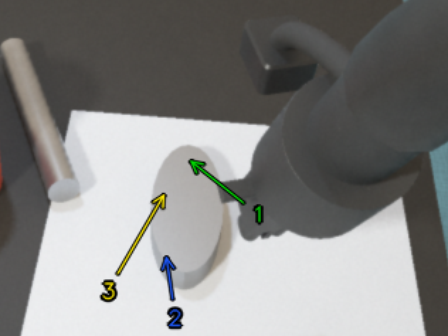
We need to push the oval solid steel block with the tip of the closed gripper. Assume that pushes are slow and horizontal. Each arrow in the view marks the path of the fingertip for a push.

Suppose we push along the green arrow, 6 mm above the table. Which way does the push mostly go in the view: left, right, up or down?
left

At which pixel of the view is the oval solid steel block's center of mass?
(186, 212)

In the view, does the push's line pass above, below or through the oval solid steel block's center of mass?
Above it

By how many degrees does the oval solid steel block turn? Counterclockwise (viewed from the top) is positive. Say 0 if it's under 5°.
22
